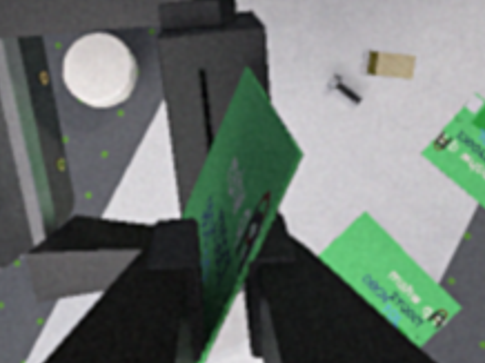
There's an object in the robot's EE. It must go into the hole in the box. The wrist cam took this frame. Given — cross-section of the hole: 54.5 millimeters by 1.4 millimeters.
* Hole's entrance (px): (212, 164)
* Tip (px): (209, 156)
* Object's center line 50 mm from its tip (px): (217, 222)
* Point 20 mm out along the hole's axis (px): (213, 188)
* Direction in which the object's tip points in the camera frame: [-0.06, -0.33, 0.94]
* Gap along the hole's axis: 2.7 mm
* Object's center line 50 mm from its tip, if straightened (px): (211, 228)
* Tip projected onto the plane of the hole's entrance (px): (209, 153)
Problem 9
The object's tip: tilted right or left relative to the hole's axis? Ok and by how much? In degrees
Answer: Left, 1°
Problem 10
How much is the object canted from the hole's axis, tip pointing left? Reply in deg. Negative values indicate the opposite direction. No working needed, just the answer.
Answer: 1
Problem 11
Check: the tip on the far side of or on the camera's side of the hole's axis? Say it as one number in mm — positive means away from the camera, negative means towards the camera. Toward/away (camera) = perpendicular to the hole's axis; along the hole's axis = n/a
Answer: -3.3
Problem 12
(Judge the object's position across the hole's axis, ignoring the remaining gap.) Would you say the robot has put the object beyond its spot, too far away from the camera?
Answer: No
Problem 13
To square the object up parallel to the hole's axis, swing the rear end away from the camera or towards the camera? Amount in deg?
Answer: Away, 1°
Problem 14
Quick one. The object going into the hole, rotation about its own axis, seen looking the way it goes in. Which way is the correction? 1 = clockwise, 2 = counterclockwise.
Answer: 2
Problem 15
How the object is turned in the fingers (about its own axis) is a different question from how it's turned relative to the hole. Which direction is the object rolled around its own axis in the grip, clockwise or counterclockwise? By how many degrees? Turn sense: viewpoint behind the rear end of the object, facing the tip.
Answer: Clockwise, 26°
